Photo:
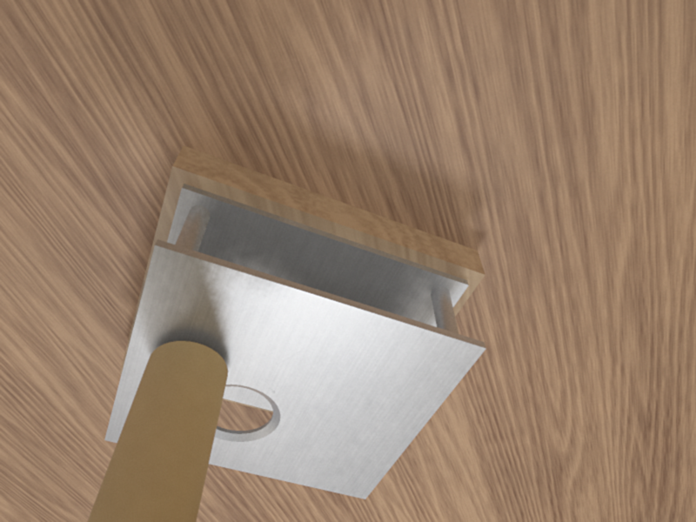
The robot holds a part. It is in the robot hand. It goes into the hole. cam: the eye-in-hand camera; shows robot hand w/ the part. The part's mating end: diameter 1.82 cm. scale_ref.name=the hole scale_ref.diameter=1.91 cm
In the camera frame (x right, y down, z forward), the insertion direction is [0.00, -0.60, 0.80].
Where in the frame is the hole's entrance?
[235, 414]
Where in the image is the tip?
[188, 369]
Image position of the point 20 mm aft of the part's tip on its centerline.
[166, 443]
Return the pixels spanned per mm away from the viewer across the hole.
2.5
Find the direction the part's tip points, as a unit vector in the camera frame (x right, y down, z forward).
[0.00, -0.60, 0.80]
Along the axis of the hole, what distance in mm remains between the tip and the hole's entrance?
2.3 mm
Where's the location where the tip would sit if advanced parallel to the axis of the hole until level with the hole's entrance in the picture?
[190, 361]
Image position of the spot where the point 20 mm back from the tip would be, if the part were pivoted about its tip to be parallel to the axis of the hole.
[166, 443]
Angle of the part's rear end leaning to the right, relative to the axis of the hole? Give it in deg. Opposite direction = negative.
0
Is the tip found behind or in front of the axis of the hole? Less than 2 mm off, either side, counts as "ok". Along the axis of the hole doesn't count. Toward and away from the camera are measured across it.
In front
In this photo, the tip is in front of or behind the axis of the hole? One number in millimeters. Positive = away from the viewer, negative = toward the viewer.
-16.3
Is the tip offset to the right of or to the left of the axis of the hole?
Left
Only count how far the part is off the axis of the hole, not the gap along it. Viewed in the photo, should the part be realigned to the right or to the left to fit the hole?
Right
